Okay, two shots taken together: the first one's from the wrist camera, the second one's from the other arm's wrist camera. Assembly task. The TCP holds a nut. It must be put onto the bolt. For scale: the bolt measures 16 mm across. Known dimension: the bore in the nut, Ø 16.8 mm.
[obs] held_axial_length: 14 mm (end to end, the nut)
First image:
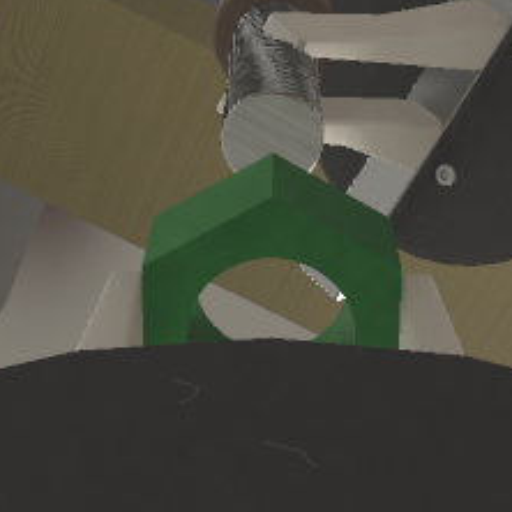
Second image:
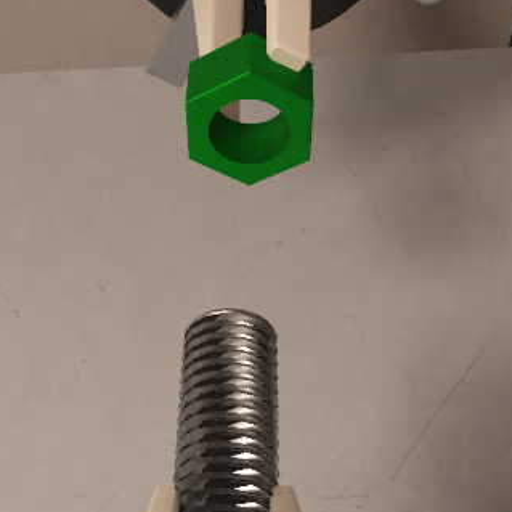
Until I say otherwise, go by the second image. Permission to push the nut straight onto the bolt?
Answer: Not yet. Move the nut 0.26 cm to the left and 0.11 cm nearer to the camera. Then slide it straight on.
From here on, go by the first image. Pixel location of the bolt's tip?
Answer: (272, 140)
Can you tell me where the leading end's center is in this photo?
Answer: (272, 279)
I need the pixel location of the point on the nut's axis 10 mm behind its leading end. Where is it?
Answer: (271, 320)
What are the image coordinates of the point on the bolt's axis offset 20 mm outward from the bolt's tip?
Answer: (271, 190)
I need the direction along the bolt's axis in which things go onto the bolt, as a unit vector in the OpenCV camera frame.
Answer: [0.00, -0.27, 0.96]
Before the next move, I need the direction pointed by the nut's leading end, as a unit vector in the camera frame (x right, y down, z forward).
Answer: [0.00, -0.26, 0.97]
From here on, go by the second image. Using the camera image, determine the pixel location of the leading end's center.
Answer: (249, 132)
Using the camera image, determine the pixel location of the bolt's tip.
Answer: (230, 336)
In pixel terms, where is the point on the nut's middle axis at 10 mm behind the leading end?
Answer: (250, 102)
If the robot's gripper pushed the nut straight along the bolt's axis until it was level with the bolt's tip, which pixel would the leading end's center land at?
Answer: (246, 340)
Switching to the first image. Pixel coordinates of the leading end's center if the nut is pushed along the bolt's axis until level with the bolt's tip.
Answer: (274, 122)
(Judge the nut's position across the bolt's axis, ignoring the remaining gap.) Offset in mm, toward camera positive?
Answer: 2.9 mm
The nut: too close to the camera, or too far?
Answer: Too close
